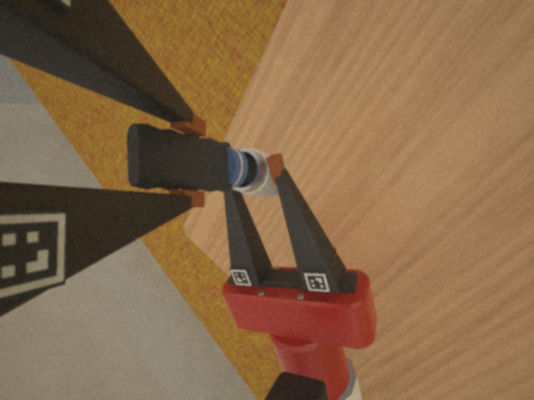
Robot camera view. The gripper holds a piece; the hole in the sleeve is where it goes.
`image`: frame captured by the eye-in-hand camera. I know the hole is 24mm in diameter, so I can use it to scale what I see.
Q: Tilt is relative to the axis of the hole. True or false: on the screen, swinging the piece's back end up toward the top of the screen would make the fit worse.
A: False
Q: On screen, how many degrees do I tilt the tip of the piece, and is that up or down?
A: 4°, down
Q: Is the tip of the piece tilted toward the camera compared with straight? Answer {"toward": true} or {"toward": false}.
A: {"toward": true}
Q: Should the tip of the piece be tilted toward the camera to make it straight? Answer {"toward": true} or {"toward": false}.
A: {"toward": false}
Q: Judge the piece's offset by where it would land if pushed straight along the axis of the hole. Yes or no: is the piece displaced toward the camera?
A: Yes
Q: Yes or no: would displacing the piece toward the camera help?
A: No
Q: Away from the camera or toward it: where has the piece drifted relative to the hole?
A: Toward it
